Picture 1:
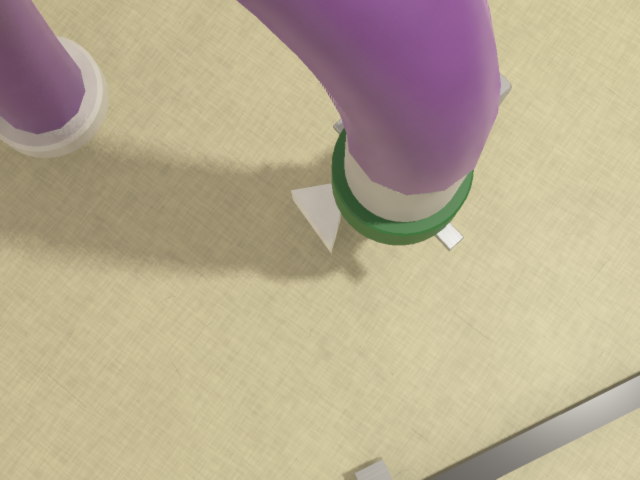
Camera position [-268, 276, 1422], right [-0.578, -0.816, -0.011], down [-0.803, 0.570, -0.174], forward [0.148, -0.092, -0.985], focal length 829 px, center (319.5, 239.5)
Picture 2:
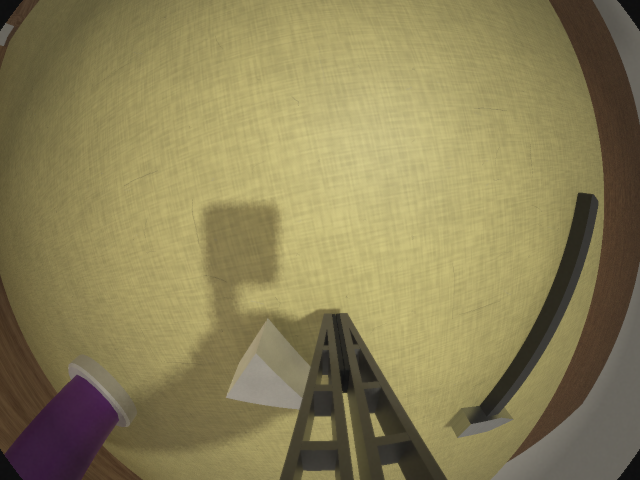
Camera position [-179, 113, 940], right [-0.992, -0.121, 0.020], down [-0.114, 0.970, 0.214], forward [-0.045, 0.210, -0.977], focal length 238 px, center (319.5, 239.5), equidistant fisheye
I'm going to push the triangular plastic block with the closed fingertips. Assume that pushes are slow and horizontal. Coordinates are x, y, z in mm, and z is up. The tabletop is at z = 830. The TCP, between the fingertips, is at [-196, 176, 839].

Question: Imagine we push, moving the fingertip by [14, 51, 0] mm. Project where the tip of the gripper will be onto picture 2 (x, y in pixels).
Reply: [299, 389]

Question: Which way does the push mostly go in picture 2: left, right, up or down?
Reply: down

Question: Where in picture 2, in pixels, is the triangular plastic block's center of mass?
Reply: [270, 370]

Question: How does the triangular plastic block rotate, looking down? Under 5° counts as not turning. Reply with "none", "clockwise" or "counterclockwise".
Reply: clockwise

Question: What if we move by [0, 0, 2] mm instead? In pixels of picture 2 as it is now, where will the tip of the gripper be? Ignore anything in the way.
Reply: [335, 326]

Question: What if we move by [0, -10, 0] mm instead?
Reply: [338, 307]
